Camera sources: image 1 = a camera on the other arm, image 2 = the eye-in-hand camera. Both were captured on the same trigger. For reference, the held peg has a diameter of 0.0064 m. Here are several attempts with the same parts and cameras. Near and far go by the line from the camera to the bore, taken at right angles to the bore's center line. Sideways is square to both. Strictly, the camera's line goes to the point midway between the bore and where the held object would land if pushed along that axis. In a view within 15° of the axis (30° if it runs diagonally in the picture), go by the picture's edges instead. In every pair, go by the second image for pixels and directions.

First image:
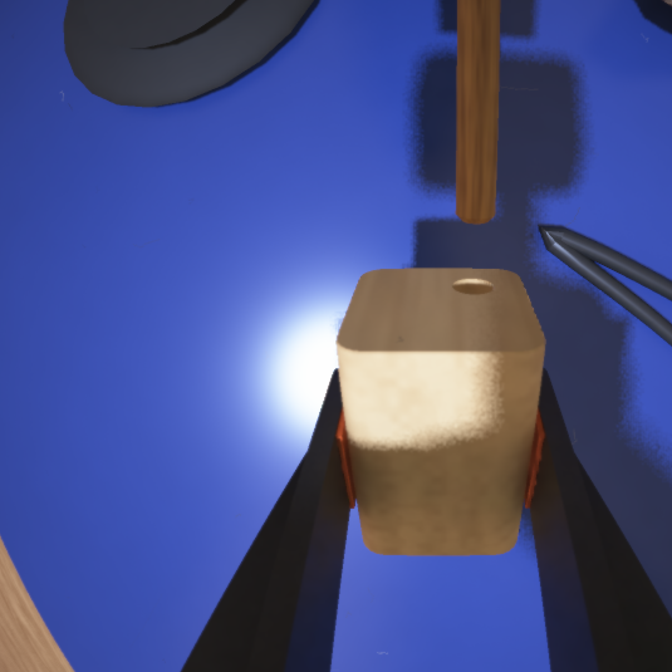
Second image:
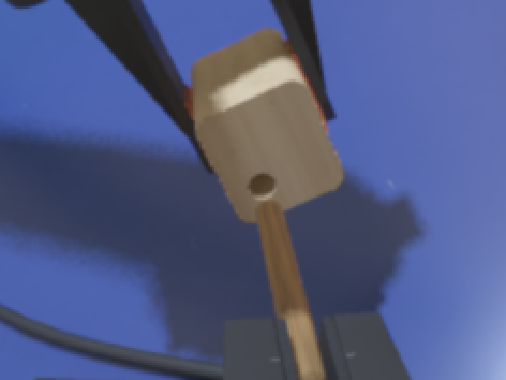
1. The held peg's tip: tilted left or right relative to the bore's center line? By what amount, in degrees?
0°
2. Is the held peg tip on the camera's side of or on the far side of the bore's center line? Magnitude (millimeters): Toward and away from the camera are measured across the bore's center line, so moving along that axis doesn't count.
0 mm

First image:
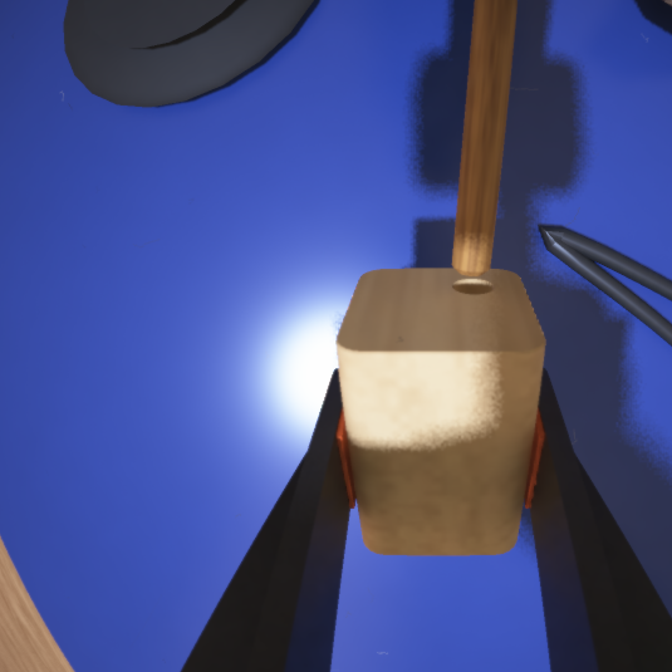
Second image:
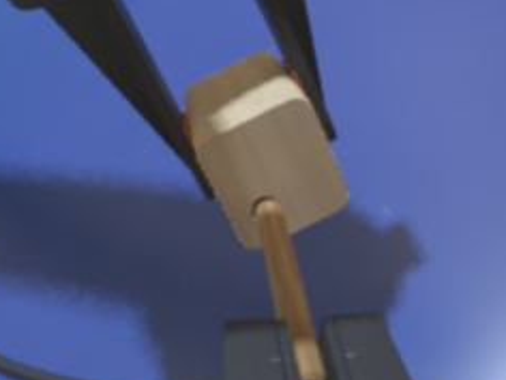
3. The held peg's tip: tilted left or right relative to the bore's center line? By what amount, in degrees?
4° right
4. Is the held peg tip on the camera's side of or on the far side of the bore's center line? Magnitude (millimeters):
1 mm to the camera's side

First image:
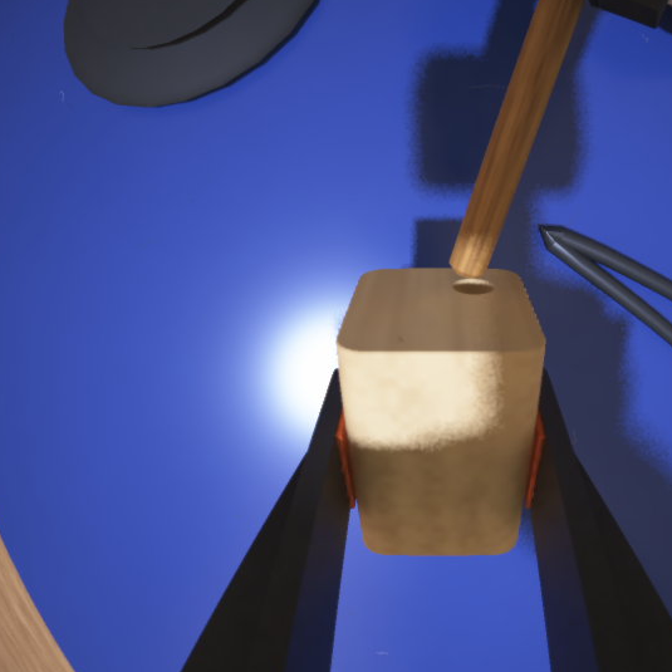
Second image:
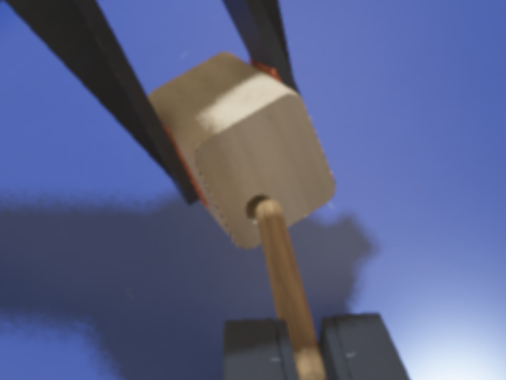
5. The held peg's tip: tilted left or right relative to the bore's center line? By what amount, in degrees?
15° right

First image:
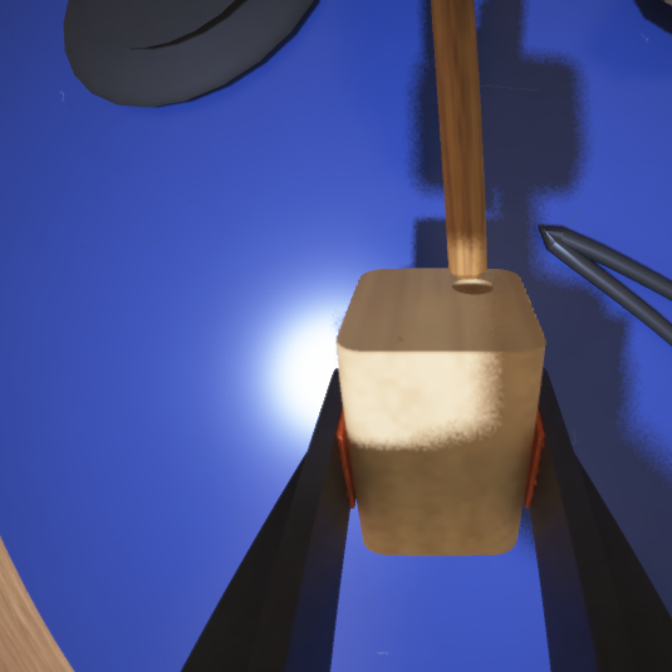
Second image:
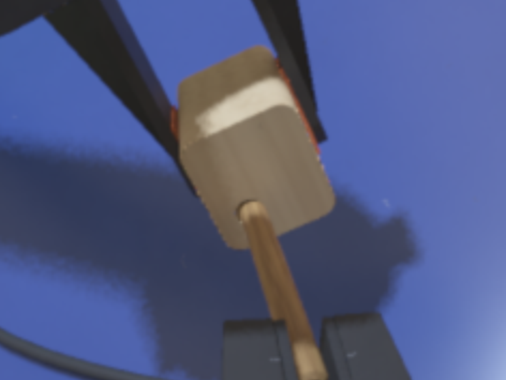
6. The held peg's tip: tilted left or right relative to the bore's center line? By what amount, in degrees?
4° left
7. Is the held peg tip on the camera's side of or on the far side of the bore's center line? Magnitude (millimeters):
2 mm to the camera's side
